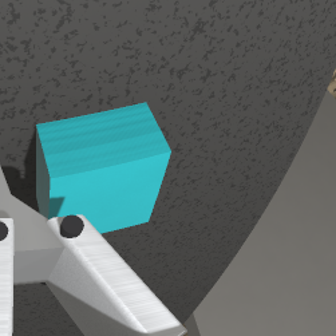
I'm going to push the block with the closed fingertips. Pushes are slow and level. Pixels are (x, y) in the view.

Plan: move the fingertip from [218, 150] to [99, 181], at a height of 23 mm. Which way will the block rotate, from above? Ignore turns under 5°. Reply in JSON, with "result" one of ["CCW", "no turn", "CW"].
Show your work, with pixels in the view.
In the view, it goes mostly left.
The center of mass is at [96, 177]. Projected to the push's height, it's at [101, 191].
The push's line passes above the center of mass.
Pushing left, above the center of mass, turns it counterclockwise.
Answer: {"result": "CCW"}
